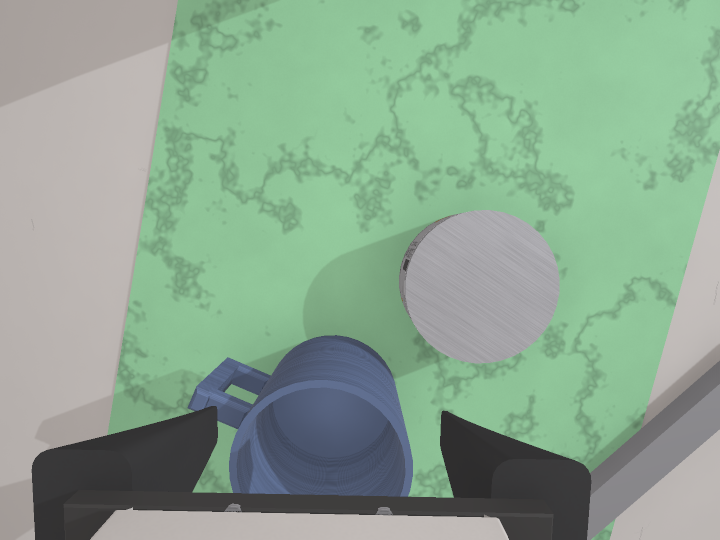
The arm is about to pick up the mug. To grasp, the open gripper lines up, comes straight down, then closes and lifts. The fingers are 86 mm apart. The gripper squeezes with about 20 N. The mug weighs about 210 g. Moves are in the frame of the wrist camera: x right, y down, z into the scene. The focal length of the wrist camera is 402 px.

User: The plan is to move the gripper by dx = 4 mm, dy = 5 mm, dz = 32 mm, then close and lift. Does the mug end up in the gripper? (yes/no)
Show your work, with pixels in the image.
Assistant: Open fingertips: (249, 409) and (434, 412)
Their height above the table: 73 mm
Way in: a finger hits the mug at (241, 424).
Answer: no

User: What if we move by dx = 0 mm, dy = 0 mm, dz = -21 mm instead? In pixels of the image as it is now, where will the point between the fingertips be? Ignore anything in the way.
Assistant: (324, 450)

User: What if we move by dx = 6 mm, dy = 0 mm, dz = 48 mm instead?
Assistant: (348, 389)

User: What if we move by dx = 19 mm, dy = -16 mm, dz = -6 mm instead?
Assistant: (380, 389)

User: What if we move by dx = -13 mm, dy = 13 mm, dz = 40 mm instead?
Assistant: (309, 420)
